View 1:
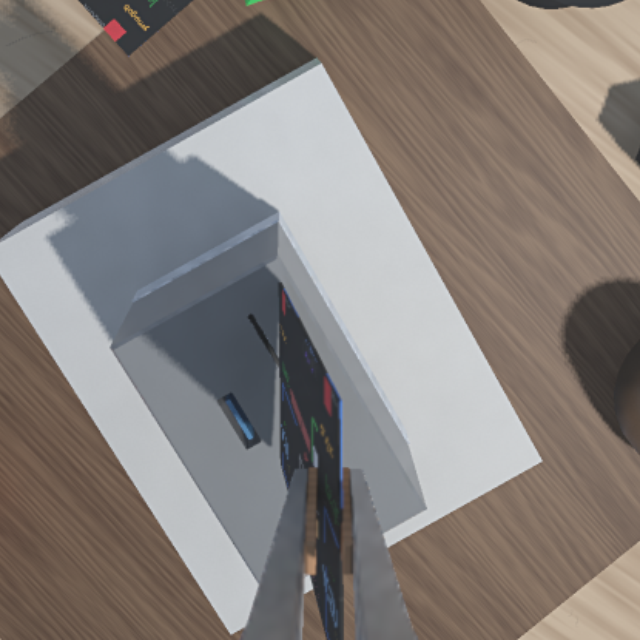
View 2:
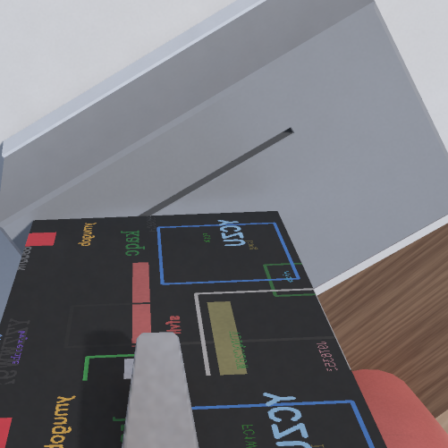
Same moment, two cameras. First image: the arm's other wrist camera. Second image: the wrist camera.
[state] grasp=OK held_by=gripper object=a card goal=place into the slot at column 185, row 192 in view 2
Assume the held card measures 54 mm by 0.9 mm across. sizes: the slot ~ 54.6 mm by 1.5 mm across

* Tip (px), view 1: (280, 372)
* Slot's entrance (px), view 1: (294, 390)
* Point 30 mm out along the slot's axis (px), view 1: (296, 446)
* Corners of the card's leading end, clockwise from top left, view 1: (278, 286), (281, 286), (283, 457), (280, 458)
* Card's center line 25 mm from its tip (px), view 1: (293, 407)
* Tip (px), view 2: (155, 217)
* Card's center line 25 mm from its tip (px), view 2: (158, 264)
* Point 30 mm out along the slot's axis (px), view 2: (209, 264)
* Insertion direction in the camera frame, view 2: [-0.12, -0.38, 0.92]
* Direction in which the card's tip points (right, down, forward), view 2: [-0.02, -0.26, 0.97]
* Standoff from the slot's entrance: 3 mm
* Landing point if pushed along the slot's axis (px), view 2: (154, 211)
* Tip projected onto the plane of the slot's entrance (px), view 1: (280, 368)
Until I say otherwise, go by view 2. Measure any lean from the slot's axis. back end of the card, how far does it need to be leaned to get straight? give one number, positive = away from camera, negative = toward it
+8.7°
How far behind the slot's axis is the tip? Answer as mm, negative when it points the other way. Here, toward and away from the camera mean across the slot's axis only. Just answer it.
2
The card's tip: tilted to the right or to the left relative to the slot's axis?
Right
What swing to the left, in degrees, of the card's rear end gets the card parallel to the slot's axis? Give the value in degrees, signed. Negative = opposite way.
-3.3
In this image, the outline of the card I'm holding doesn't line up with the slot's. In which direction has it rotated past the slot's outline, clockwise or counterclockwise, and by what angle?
Clockwise, 29.1°.
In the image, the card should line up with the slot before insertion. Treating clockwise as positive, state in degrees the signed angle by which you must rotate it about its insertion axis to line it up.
-29.1°
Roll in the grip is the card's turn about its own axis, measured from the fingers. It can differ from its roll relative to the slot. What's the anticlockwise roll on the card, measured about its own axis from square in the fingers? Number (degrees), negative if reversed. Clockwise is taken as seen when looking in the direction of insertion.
0.5
